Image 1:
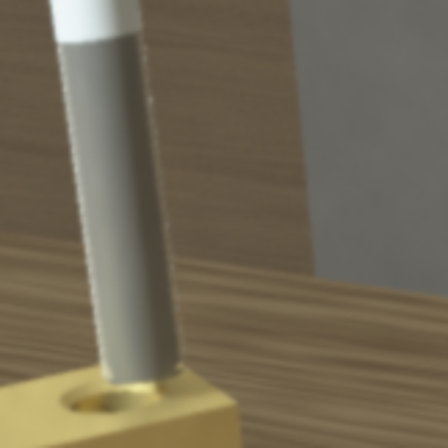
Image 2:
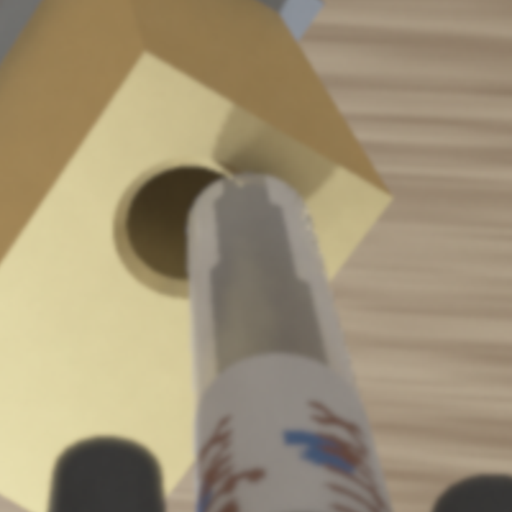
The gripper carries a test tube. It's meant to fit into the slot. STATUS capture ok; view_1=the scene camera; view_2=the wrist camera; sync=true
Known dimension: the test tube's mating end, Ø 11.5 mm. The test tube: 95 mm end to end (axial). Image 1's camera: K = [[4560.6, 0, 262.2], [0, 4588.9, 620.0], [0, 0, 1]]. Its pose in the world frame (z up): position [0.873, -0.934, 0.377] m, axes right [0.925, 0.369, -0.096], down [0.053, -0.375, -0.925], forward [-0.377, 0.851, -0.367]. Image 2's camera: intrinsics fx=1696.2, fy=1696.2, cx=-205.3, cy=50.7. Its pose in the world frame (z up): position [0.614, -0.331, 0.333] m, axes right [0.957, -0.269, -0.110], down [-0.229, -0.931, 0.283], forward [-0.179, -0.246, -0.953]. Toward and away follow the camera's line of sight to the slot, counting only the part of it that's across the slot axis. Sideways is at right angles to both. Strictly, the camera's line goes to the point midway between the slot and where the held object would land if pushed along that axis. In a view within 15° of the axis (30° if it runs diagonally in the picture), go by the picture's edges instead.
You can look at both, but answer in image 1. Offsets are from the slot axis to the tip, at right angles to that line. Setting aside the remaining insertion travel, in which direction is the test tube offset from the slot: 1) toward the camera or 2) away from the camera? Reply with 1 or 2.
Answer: 1
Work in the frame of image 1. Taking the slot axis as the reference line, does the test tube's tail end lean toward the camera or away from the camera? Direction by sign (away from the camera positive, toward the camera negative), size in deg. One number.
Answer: 8
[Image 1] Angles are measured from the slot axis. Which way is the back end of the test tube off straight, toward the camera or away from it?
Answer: Away from the camera, by 8°.
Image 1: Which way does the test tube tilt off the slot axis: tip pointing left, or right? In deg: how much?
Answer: 1° right
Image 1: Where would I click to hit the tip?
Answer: [145, 376]
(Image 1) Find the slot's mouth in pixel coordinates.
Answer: [113, 395]
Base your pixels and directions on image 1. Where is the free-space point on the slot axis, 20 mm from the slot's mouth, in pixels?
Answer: [97, 255]
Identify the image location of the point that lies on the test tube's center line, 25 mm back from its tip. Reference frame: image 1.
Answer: [121, 195]
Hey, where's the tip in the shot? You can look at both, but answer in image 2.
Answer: [249, 229]
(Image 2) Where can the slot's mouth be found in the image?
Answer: [190, 228]
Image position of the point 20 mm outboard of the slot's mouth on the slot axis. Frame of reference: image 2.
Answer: [216, 318]
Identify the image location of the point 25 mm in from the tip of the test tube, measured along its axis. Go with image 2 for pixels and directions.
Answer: [263, 321]
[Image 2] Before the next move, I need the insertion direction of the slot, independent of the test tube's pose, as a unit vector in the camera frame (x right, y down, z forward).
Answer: [0.11, -0.28, 0.95]
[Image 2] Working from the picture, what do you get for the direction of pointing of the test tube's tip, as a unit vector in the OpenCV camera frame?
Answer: [0.21, -0.20, 0.96]
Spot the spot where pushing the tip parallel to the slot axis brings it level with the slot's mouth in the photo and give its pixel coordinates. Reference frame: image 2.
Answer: [245, 217]
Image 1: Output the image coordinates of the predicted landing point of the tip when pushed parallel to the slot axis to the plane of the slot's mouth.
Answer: [148, 396]
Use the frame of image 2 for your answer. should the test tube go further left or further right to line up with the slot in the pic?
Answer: further left
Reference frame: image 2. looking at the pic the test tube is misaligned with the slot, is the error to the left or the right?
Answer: to the right
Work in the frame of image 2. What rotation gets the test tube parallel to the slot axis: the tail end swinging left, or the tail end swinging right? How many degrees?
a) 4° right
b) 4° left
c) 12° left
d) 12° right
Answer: a
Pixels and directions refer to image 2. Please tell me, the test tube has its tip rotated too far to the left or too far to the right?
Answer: Too far to the right.
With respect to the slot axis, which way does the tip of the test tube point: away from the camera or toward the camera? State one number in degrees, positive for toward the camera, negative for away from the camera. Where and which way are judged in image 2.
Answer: -7
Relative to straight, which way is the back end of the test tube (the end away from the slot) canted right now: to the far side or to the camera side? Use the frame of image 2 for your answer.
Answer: Camera side
